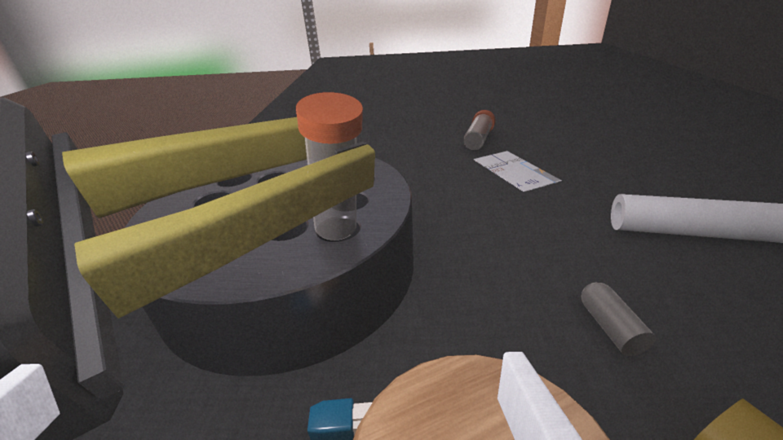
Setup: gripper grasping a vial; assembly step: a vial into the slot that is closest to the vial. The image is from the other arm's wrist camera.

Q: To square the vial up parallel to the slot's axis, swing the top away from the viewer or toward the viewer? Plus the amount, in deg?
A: away, 12 degrees

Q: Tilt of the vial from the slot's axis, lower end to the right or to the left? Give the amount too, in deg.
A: left, 5 degrees

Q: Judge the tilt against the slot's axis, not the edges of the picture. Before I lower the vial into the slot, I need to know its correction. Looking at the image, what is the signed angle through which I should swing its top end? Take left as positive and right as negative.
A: 5°
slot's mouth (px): [338, 228]
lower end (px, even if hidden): [335, 226]
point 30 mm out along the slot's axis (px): [331, 183]
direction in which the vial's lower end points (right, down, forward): [-0.07, 0.72, 0.69]
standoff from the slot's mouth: 2.6 mm
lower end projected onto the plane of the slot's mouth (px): [336, 229]
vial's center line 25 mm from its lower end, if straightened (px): [329, 188]
